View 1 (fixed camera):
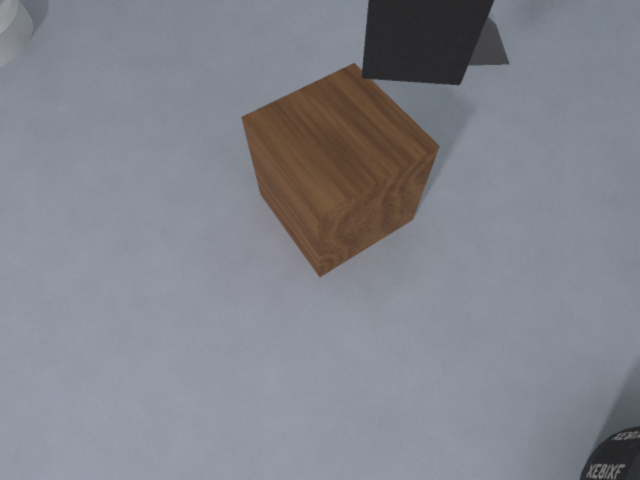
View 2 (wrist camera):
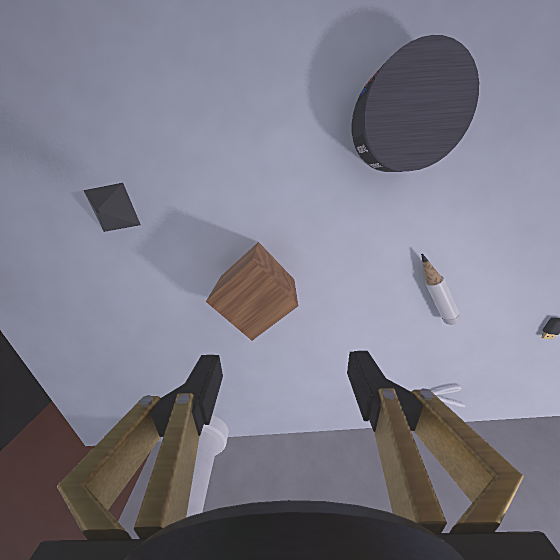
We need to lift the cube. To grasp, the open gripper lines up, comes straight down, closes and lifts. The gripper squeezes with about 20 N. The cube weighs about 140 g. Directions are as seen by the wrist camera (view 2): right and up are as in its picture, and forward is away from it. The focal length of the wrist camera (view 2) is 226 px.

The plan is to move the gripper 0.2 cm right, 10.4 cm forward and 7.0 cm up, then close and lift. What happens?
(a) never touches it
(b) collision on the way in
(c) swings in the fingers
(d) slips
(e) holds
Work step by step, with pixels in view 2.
Open fingertips: (250, 255) and (319, 253)
Their height above the table: 3.1 cm
Way in: a finger hits the cube at (245, 274).
Answer: b
